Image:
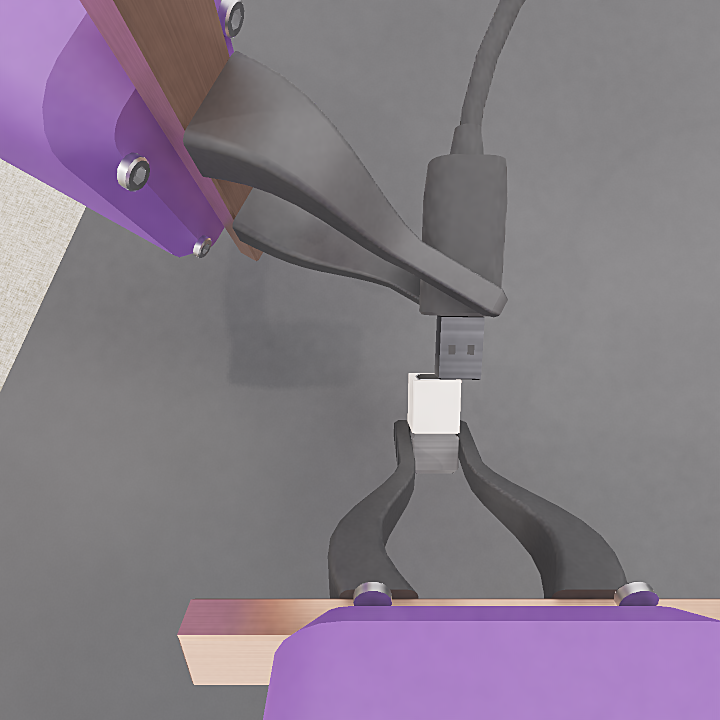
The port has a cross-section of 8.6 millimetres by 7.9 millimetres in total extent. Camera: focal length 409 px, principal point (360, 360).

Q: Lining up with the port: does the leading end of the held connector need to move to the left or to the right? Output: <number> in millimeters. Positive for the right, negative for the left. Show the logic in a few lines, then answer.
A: Tip at (455, 376), port at (433, 376)
Gap along the axis ≈ 4.2 mm
Pushed straight in, it lands at (454, 397)
Its miss has a component of 21.1 px to the right
Scale that way ≈ 4.52 px/mm
Offset = 21.1 / 4.52 = 4.7 mm
Answer: -4.7
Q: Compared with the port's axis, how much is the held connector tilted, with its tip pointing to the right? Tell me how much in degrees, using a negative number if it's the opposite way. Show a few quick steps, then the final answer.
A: Tip at (455, 376)
30 mm back along its center line: (463, 218)
If it were straight, that would be at (460, 218)
The difference has a component of 2.8 px to the right
At about 5.51 px/mm, that's 2.8 / 5.51 = 0.5 mm
Its back end leans asin(0.5 / 30) = 1° that way, so its tip points to the left
Answer: -1
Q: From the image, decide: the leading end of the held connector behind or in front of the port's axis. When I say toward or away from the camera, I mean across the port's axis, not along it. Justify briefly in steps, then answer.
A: Tip at (455, 376), port at (433, 376)
Gap along the axis ≈ 4.2 mm
Pushed straight in, it lands at (454, 397)
Its miss has a component of 19.2 px toward the viewer
Scale that way ≈ 0.88 px/mm
Offset = 19.2 / 0.88 = 21.8 mm
Answer: In front
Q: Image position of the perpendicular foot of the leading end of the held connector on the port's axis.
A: (434, 360)
